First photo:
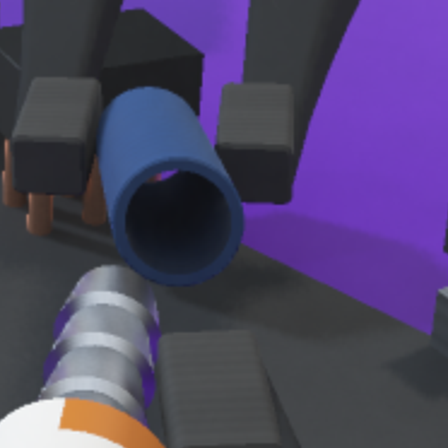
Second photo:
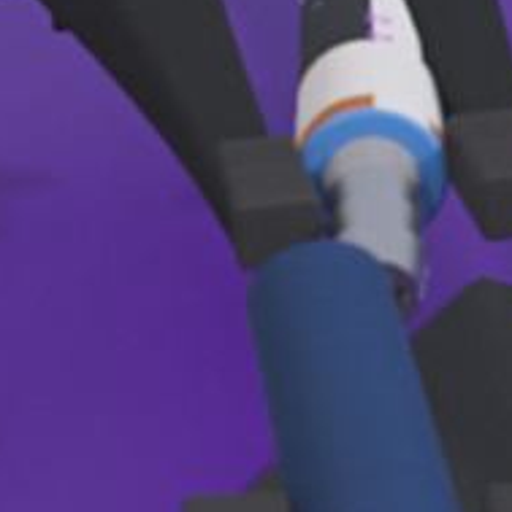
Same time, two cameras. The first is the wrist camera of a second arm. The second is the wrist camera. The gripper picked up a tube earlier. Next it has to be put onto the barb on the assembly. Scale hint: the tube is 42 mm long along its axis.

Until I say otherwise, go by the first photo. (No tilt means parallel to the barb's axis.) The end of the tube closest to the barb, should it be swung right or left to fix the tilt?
It should be swung left.
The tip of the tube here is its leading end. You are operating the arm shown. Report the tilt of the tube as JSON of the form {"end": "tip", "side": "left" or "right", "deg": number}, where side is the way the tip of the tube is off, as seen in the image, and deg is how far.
{"end": "tip", "side": "right", "deg": 7}
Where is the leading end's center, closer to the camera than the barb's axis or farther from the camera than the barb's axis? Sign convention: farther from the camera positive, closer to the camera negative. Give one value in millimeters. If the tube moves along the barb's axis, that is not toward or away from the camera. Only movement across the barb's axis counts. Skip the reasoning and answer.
-5.8
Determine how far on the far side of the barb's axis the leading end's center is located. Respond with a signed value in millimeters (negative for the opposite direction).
-5.8
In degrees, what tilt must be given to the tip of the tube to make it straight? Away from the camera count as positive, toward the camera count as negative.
+18°
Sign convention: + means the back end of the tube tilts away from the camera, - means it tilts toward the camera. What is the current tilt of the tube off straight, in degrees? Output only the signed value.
+18
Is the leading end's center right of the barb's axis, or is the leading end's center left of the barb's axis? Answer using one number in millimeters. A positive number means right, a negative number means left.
4.8
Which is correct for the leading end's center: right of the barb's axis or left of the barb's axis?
Right
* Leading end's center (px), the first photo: [178, 222]
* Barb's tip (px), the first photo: [114, 300]
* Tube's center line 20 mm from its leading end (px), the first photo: [162, 178]
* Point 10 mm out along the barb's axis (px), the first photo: [125, 247]
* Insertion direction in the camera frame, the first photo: [-0.18, 0.36, -0.92]
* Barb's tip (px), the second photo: [378, 298]
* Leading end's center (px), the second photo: [316, 292]
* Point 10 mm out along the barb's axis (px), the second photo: [381, 351]
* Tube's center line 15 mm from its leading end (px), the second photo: [347, 414]
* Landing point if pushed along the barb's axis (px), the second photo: [316, 255]
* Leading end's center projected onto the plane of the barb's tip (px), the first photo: [172, 261]
